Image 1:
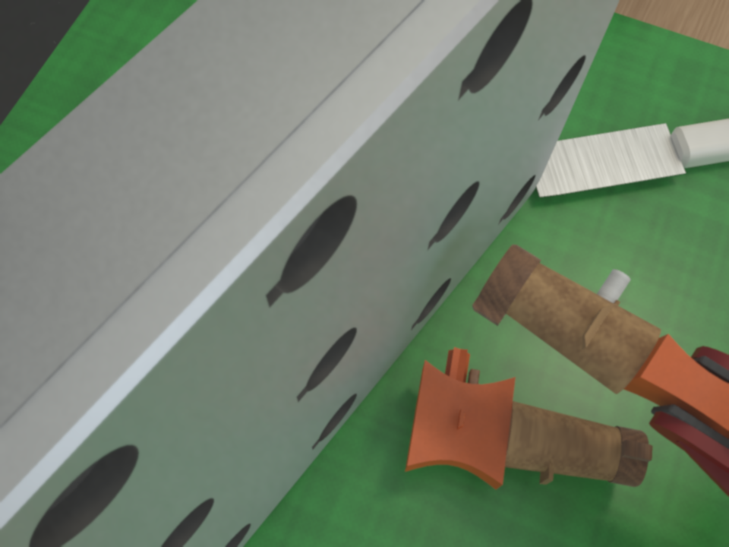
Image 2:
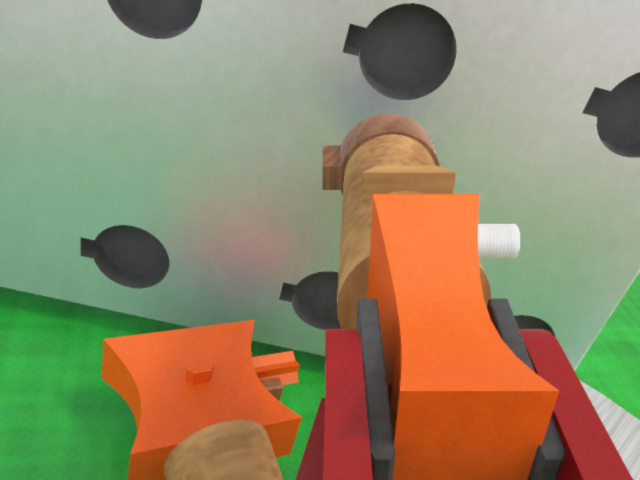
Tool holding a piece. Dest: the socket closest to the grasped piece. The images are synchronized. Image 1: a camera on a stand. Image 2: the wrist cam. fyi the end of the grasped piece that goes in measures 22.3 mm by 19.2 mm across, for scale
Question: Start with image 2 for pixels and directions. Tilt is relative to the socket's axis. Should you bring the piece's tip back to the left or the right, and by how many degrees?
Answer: The right, 3°
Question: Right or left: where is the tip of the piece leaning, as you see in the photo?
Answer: left
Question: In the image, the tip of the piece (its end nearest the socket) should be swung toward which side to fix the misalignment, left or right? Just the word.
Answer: right
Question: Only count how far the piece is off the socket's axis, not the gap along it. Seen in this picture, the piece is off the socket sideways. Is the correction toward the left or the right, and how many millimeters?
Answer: Toward the right, 6.8 mm
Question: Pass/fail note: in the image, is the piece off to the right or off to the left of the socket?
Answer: Off to the left
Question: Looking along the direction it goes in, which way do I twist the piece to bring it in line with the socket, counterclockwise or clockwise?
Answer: Twist it 13° clockwise.
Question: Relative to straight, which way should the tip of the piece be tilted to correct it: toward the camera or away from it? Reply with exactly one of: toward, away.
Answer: away
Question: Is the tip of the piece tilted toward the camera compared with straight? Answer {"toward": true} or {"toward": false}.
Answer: {"toward": true}
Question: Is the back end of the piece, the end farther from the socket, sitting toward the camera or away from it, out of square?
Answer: Away from it
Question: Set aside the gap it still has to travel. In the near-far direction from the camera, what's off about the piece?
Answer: It's too far from the camera.
